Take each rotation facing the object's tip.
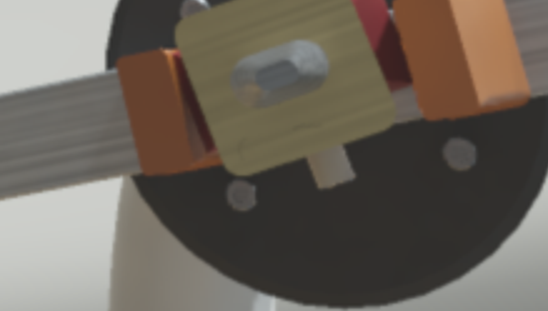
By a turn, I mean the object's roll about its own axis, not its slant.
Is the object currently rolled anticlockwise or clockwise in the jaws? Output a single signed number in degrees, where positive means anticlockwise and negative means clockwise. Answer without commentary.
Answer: 7
